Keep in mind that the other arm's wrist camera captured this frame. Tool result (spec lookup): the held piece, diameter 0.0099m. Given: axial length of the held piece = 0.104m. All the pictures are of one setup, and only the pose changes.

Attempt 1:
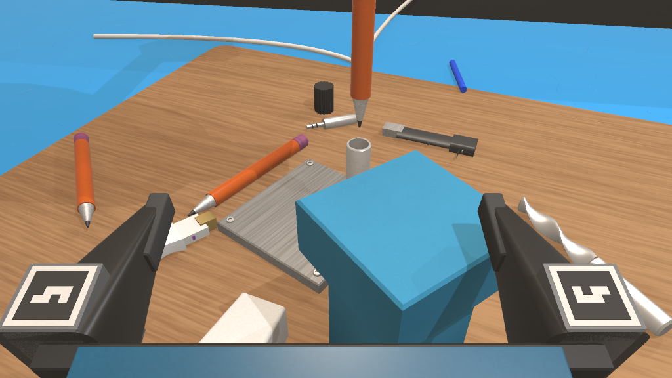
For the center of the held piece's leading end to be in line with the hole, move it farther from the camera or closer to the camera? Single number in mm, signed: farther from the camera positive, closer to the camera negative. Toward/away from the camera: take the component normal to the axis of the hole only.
0.0
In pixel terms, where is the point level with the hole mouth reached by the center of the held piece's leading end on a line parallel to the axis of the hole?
(358, 143)
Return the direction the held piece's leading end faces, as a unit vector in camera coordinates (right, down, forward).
[0.00, 0.78, 0.62]

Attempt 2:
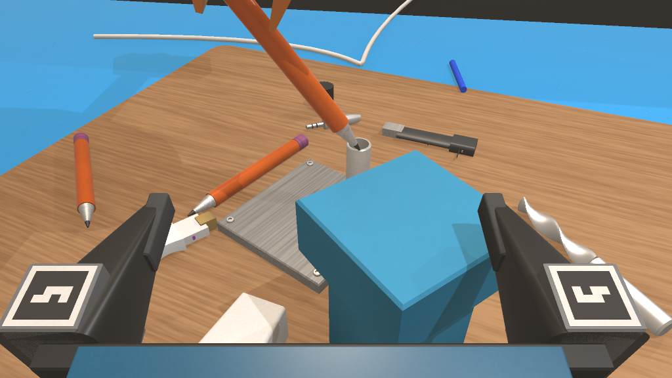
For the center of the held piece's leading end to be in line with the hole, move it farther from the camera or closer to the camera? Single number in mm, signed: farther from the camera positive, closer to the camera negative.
+6.4
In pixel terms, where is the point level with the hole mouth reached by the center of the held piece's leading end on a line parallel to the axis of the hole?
(359, 150)
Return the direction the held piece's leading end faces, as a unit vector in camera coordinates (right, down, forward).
[0.57, 0.63, 0.52]

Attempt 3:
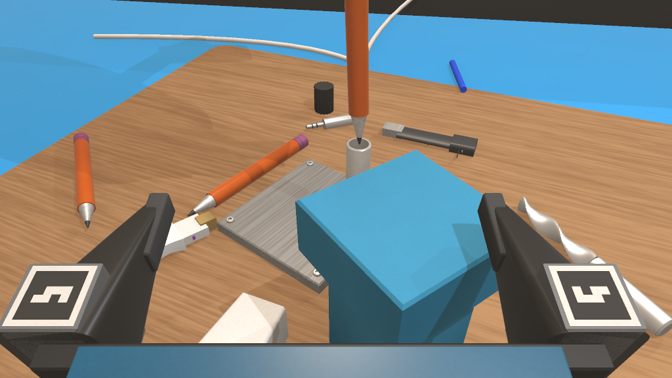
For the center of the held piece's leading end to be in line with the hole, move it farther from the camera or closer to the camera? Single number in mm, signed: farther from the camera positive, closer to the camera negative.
+4.2
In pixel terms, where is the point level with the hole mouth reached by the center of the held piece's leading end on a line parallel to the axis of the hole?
(359, 148)
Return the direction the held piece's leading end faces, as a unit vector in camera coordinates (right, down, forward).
[0.05, 0.79, 0.61]

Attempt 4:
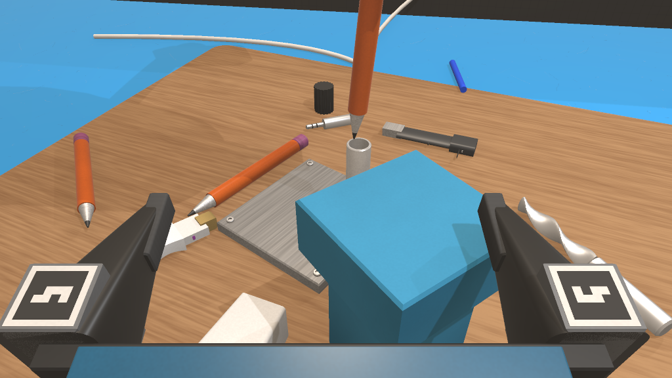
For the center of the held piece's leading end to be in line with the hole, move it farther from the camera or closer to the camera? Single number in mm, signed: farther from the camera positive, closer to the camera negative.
-4.7
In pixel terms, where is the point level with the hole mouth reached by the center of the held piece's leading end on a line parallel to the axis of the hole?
(354, 138)
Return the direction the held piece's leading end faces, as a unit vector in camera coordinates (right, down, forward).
[-0.07, 0.73, 0.68]

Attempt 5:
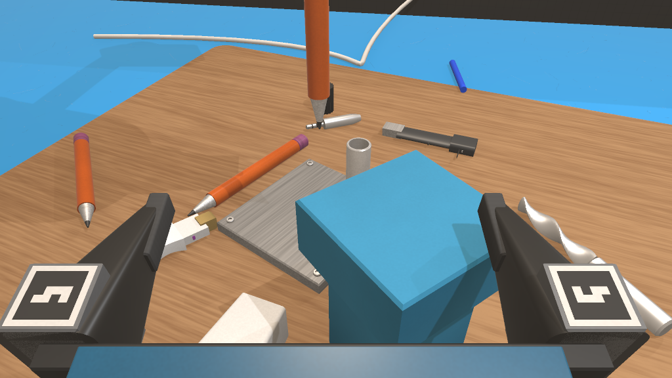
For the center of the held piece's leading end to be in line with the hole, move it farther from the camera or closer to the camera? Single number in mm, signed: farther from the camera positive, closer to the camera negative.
+11.3
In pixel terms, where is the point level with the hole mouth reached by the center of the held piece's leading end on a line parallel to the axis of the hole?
(320, 156)
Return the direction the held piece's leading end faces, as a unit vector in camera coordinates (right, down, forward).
[0.00, 0.78, 0.62]
